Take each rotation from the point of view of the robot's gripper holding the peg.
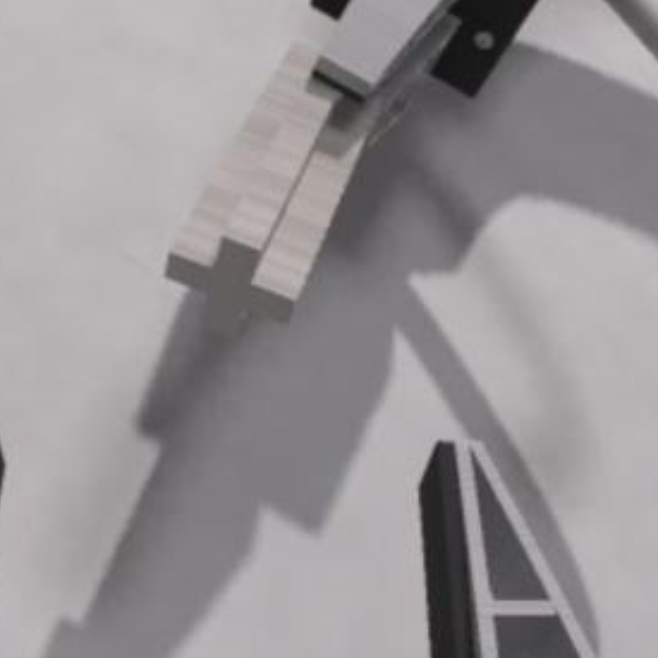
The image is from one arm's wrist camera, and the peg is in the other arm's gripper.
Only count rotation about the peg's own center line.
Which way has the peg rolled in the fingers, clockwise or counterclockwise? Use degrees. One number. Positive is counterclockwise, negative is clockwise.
-7
